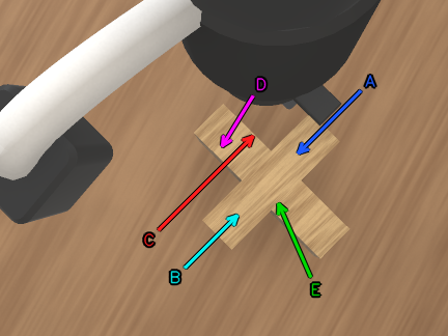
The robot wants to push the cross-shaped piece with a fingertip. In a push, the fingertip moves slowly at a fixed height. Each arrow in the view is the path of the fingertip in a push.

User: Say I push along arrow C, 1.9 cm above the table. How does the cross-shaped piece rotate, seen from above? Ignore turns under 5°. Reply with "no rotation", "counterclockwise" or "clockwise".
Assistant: clockwise
